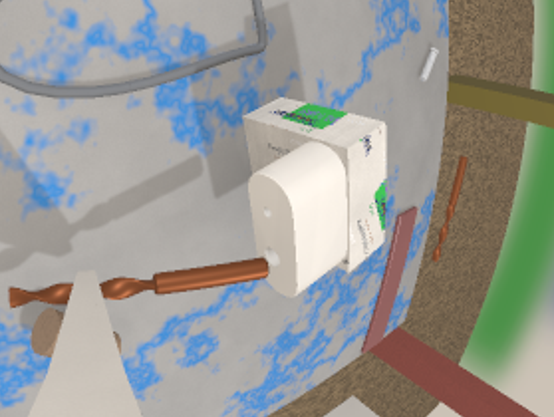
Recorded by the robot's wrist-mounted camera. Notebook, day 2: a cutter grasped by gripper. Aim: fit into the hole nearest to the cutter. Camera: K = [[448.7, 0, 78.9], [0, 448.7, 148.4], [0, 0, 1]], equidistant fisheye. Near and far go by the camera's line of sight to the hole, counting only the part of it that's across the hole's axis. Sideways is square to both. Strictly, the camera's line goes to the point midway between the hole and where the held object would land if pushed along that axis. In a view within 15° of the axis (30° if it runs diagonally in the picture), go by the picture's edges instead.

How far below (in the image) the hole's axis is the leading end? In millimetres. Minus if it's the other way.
2
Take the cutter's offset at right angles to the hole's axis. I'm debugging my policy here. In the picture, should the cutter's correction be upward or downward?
Upward
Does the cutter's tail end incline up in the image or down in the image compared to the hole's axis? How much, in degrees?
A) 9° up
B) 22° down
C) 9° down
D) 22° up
D
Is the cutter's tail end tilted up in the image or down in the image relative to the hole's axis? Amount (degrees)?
22° up
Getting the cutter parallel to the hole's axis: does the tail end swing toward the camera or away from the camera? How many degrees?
6° toward
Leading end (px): (265, 267)
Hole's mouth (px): (272, 257)
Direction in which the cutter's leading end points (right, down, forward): [0.99, -0.11, -0.04]
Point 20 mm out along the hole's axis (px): (234, 281)
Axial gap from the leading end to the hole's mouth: 5 mm
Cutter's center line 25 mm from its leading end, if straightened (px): (217, 298)
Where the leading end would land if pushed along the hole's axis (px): (274, 261)
